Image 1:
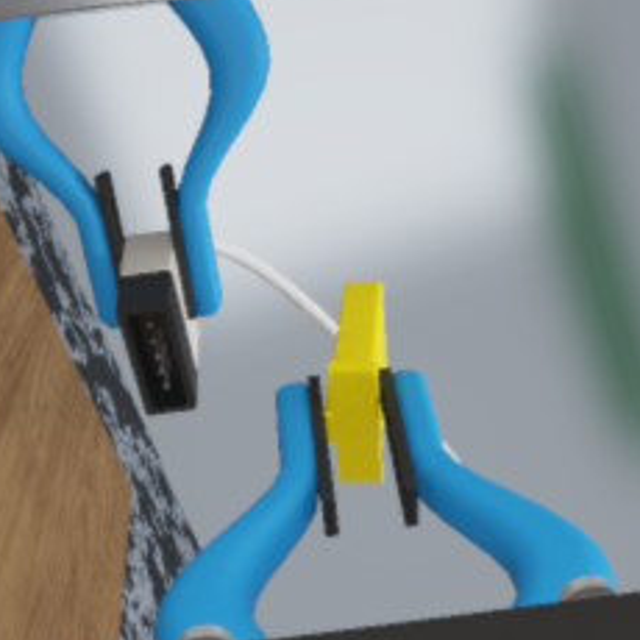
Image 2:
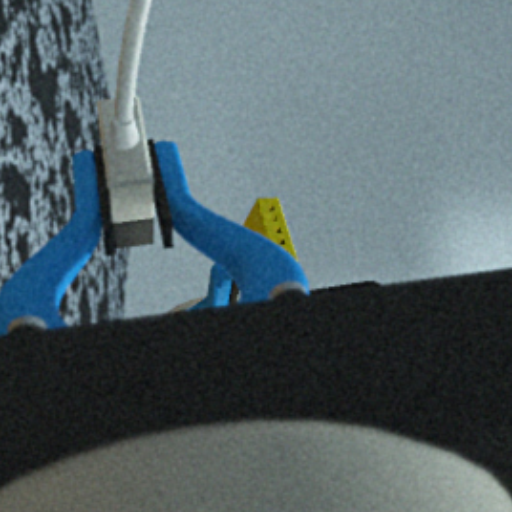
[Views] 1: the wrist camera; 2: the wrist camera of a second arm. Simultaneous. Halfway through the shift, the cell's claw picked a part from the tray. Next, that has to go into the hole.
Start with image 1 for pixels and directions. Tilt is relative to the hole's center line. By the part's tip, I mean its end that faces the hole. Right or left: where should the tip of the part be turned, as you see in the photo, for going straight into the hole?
left
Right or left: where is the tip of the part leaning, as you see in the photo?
right
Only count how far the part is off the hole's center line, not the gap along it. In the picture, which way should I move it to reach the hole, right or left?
left
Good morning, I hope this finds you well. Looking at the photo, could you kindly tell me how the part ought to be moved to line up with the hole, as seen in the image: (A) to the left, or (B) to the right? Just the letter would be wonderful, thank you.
A
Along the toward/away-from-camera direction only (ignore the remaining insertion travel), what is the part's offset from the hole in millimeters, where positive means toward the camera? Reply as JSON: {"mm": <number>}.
{"mm": 9.9}
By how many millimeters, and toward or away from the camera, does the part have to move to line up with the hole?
9.9 mm away from the camera.
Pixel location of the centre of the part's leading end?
(366, 332)
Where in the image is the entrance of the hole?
(157, 362)
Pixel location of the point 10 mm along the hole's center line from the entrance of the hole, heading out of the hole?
(154, 400)
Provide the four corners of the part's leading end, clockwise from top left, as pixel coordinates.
(343, 280), (381, 280), (387, 379), (352, 379)
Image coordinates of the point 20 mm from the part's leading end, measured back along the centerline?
(357, 417)
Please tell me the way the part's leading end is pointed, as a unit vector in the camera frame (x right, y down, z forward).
[0.04, -0.67, 0.74]
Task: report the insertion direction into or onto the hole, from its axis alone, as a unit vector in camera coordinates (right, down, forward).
[-0.13, -0.66, 0.74]
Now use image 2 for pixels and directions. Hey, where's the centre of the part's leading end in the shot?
(277, 230)
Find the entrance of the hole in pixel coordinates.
(128, 204)
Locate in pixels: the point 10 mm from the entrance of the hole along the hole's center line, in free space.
(129, 227)
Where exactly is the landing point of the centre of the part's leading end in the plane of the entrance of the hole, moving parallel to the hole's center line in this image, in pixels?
(283, 210)
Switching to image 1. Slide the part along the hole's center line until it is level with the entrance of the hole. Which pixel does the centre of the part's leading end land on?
(360, 301)
